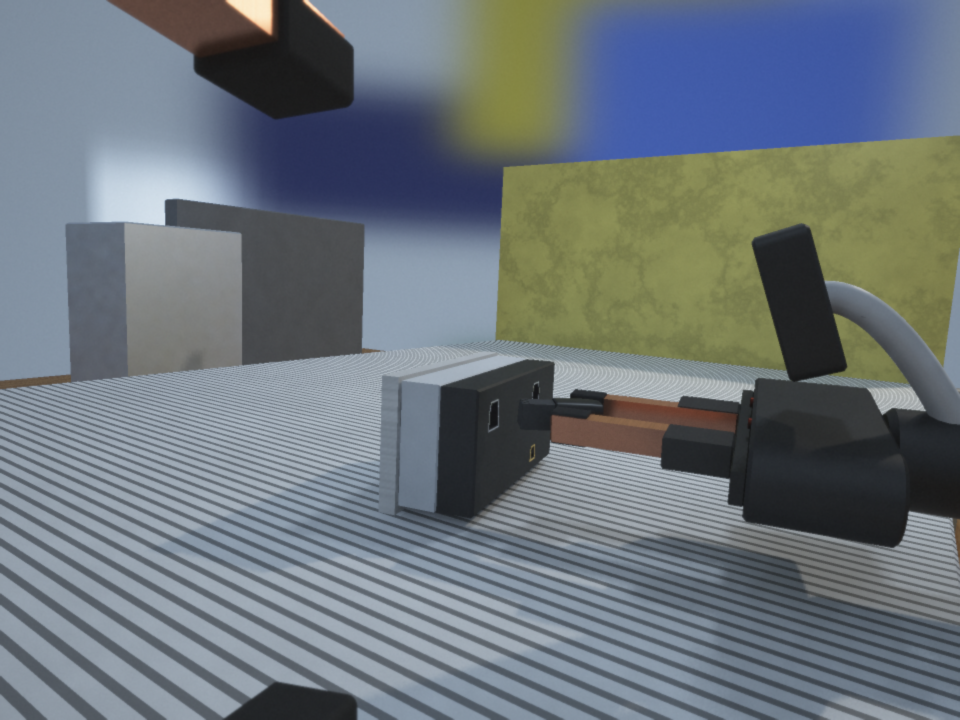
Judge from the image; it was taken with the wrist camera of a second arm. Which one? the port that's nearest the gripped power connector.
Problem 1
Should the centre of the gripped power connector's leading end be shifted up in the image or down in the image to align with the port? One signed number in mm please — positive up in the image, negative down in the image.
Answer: -2.8

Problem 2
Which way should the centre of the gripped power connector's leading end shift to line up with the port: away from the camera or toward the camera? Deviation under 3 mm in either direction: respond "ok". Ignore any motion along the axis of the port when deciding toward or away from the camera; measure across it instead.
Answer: ok

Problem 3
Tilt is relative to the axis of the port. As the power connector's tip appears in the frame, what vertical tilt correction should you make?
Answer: Tip tilted up

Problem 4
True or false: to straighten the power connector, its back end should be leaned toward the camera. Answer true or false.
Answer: true

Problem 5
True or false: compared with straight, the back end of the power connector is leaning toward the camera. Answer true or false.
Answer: false

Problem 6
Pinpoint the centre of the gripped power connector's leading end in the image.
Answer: [519, 413]

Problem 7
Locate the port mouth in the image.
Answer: [493, 415]

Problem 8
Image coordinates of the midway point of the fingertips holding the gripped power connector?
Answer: [563, 414]

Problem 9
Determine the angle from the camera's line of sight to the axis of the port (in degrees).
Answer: 70 deg

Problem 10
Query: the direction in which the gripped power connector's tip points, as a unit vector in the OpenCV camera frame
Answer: [-0.99, -0.05, -0.12]

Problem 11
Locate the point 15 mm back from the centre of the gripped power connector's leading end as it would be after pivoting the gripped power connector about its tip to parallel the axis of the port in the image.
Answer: [547, 416]

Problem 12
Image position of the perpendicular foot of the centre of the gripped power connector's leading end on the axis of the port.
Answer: [519, 418]

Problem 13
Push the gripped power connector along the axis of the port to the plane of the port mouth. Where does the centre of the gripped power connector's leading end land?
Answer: [494, 409]
